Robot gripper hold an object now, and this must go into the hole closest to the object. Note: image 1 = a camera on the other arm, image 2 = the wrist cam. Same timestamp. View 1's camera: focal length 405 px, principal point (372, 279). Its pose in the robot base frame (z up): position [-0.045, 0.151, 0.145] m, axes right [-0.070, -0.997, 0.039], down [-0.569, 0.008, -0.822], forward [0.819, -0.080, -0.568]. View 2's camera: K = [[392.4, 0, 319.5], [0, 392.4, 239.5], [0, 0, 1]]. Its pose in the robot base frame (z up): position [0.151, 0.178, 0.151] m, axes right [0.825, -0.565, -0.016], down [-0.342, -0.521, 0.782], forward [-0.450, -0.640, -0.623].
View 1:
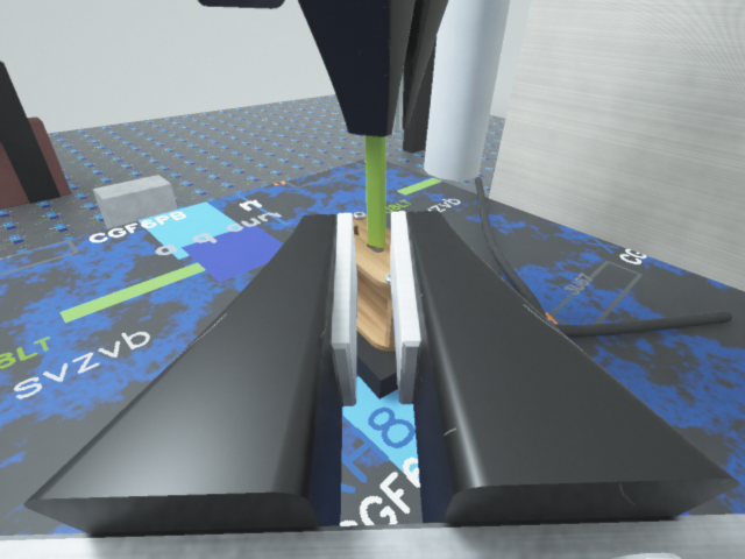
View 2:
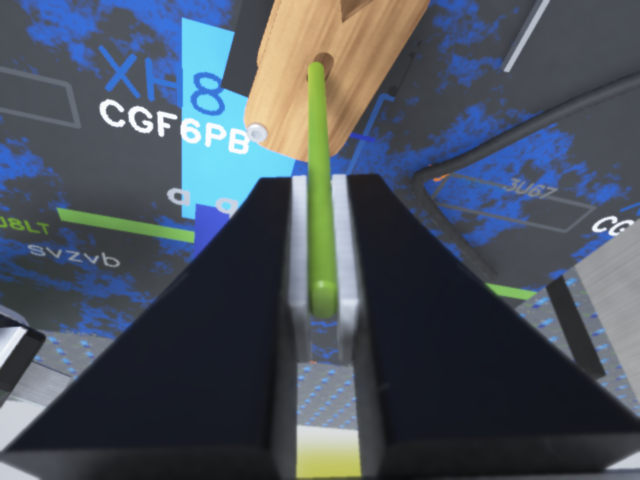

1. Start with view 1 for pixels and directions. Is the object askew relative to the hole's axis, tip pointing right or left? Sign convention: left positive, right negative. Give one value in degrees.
-3
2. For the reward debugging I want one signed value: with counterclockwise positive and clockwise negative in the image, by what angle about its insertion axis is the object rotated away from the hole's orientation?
25°
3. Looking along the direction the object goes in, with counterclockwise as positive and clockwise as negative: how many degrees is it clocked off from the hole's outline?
25°
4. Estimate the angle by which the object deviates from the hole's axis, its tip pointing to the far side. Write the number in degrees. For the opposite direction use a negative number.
-4
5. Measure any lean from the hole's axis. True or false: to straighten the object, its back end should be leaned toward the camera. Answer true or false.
true
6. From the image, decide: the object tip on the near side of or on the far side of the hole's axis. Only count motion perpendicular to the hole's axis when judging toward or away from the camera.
Near side
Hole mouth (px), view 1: (375, 247)
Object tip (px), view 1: (376, 245)
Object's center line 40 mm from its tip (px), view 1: (375, 157)
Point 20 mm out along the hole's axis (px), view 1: (377, 207)
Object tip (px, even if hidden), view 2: (316, 78)
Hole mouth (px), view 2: (320, 70)
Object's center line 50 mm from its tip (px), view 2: (320, 202)
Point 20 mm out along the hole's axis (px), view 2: (318, 114)
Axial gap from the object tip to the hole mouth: 1.9 mm
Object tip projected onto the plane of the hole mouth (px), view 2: (316, 74)
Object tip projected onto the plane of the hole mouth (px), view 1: (376, 248)
